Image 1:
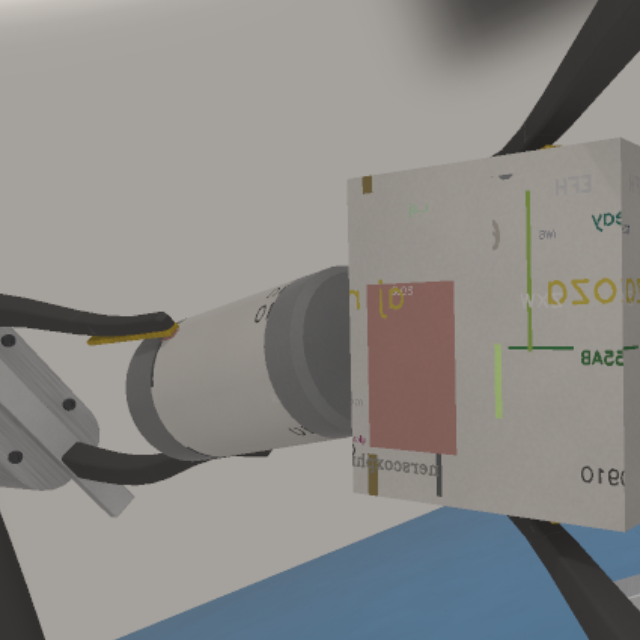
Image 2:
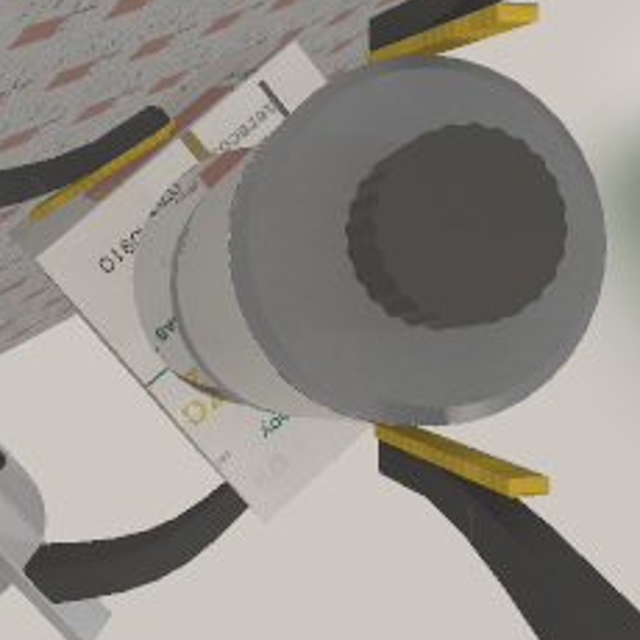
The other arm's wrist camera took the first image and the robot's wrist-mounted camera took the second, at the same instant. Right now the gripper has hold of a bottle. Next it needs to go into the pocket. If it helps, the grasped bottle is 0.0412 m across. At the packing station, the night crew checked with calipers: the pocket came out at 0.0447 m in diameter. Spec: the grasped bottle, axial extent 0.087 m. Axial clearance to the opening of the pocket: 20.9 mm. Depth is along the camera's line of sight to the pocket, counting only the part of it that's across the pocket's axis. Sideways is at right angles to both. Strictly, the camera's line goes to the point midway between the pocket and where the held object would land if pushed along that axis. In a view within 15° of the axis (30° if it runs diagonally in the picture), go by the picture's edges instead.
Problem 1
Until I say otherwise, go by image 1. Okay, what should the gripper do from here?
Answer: Tilt the bottle's back end 11° up in the image and 4° closer to the camera, pivoting on its leading end. Then push it straight in.
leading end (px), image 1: (363, 347)
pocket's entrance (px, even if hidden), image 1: (432, 347)
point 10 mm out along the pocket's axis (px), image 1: (397, 346)
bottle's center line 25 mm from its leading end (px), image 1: (296, 364)
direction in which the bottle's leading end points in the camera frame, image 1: [0.77, -0.18, -0.61]
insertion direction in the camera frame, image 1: [0.83, 0.00, -0.56]
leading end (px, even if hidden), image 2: (298, 285)
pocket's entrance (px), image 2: (262, 276)
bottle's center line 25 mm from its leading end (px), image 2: (333, 273)
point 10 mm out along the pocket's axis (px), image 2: (277, 282)
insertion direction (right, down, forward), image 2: [-0.29, -0.07, 0.95]
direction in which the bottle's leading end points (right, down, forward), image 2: [-0.22, 0.11, 0.97]
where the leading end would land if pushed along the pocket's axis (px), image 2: (265, 272)
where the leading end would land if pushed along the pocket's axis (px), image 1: (434, 347)
